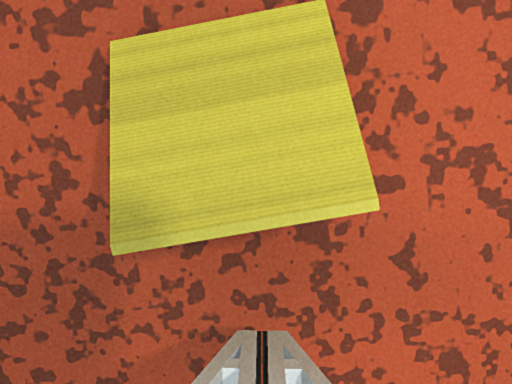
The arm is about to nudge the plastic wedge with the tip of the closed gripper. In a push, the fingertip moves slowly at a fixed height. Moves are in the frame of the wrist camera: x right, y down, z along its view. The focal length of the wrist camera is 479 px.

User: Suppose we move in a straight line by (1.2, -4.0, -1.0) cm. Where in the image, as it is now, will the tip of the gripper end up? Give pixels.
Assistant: (323, 167)

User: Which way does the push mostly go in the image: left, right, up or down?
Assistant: up

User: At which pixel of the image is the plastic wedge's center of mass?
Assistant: (235, 137)

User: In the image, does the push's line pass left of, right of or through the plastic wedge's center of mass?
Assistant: Right of it

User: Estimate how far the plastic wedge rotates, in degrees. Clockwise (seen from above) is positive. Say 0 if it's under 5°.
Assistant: -18
